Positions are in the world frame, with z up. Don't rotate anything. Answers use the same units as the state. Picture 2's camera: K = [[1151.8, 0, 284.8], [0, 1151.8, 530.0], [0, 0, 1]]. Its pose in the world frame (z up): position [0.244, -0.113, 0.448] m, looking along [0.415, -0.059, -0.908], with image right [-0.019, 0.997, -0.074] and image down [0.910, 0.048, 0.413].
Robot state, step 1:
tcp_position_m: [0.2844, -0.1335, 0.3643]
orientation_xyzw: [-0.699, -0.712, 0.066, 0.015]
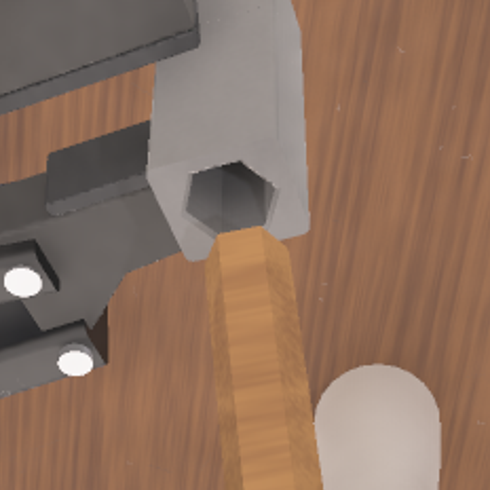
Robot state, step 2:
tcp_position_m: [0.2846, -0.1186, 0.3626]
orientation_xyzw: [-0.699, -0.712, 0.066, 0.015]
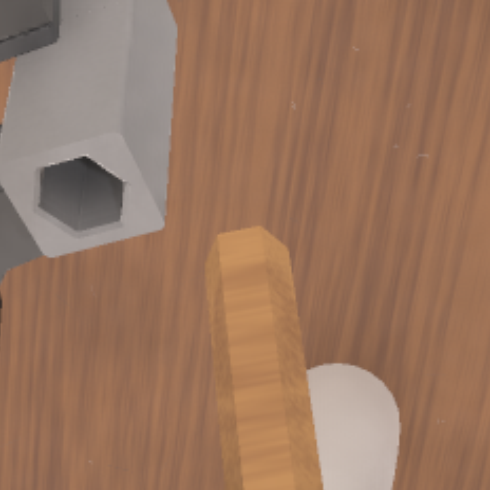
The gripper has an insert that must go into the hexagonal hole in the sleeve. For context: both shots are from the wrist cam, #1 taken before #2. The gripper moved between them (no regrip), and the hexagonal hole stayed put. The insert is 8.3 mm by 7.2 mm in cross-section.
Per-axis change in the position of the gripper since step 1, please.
[0.0002, 0.0149, -0.0017]

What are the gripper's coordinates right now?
[0.2846, -0.1186, 0.3626]
